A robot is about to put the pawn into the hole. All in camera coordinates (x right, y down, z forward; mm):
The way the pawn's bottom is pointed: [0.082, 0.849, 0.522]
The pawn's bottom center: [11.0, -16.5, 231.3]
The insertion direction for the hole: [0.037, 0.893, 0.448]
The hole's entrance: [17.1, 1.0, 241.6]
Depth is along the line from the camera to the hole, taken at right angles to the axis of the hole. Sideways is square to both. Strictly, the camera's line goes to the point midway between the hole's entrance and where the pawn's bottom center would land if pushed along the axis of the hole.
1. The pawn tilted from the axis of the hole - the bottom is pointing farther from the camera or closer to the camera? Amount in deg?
farther, 5.1°
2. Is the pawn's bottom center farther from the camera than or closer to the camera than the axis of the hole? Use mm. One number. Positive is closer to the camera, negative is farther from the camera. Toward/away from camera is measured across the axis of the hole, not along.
+2
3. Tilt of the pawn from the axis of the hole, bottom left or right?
right
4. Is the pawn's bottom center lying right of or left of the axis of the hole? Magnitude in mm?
left, 5 mm
